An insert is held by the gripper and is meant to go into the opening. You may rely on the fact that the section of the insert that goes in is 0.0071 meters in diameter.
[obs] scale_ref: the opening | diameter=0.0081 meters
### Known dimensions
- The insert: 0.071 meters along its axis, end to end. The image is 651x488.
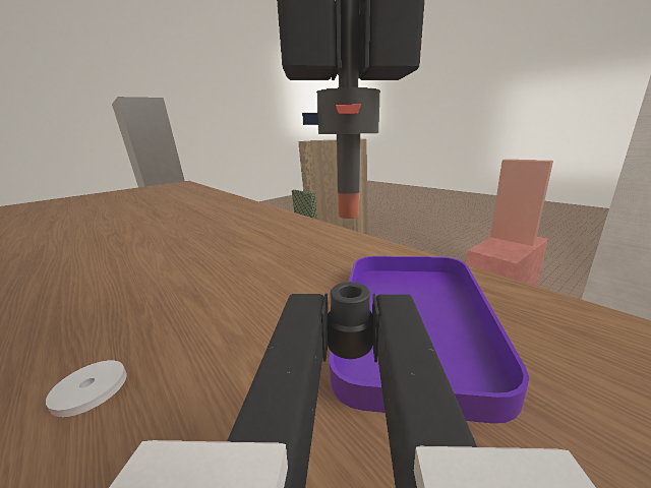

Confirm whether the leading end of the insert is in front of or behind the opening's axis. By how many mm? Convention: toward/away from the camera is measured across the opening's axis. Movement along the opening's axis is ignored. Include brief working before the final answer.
Tip at (348, 215), opening at (350, 291)
Gap along the axis ≈ 25.3 mm
Pushed straight in, it lands at (348, 281)
Its miss has a component of 9.6 px away from the viewer
Scale that way ≈ 1.38 px/mm
Offset = 9.6 / 1.38 = 7.0 mm
Final answer: behind, 7.0 mm
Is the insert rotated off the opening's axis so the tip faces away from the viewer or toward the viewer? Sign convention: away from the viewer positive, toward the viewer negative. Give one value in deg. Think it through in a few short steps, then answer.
If it were straight, the insert would be seen about 74° from end-on
It's seen about 74° from end-on
Its tail end leans 74 - 74 = 0°
Final answer: 0
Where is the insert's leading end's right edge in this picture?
(359, 215)
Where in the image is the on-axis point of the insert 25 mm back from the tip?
(348, 136)
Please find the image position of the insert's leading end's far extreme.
(348, 213)
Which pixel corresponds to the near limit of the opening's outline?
(350, 297)
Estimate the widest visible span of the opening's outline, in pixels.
23 px
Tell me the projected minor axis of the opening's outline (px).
12 px
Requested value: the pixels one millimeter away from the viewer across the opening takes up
1.5
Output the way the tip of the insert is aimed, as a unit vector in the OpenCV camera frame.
[0.01, 0.92, 0.39]
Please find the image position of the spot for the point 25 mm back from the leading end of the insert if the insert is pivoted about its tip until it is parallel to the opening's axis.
(348, 136)
